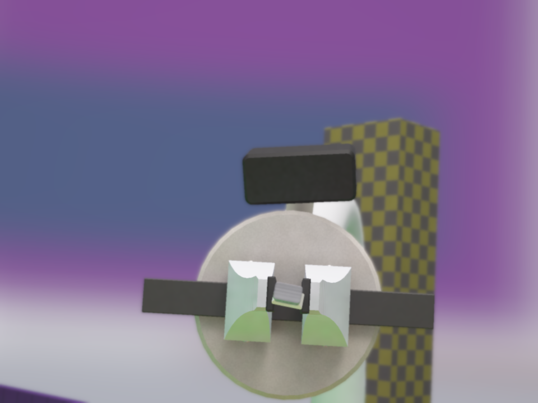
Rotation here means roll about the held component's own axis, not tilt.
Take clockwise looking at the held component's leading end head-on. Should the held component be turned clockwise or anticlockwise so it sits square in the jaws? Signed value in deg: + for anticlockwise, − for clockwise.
8
